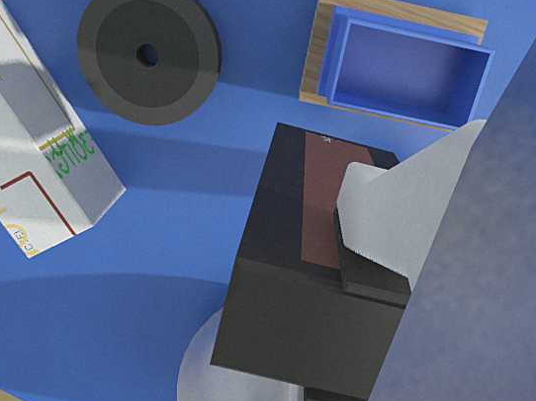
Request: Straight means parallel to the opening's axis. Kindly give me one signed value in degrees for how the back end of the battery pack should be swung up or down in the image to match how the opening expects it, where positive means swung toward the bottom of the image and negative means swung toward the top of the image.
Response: +2°
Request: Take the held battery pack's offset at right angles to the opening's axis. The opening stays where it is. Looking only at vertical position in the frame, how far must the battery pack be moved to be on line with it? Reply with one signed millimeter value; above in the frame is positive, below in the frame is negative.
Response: +25.3 mm
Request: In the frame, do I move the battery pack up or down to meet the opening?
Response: up
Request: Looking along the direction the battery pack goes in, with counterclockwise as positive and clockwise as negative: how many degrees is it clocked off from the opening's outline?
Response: -3°
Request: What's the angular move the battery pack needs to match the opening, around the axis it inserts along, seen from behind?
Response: 3 degrees counterclockwise
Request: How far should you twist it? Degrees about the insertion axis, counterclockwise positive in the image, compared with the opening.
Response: +3
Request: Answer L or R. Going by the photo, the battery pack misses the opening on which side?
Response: L
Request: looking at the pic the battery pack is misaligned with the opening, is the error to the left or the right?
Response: to the left
